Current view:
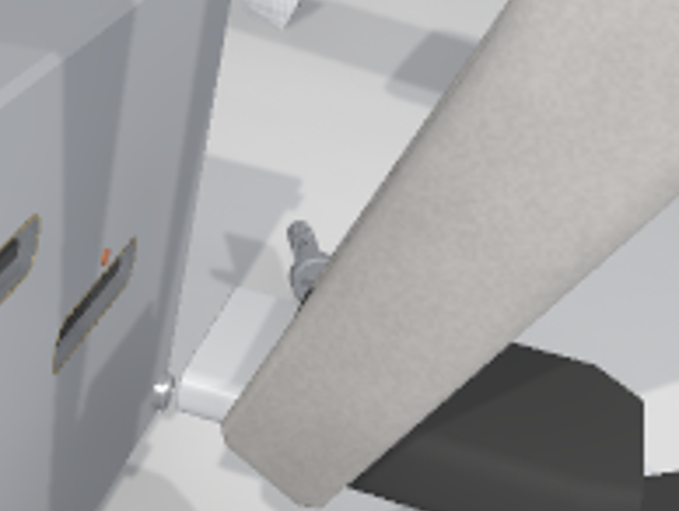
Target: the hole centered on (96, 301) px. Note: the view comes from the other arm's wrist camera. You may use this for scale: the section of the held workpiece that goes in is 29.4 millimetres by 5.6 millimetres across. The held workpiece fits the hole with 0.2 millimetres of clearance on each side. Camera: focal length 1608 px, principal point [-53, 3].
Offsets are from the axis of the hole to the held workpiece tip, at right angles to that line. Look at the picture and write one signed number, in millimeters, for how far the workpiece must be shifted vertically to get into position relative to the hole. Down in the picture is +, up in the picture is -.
-1 mm
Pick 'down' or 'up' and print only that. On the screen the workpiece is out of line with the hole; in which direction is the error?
down
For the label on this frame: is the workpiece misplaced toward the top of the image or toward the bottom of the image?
Bottom
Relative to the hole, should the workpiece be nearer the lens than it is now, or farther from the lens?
Nearer
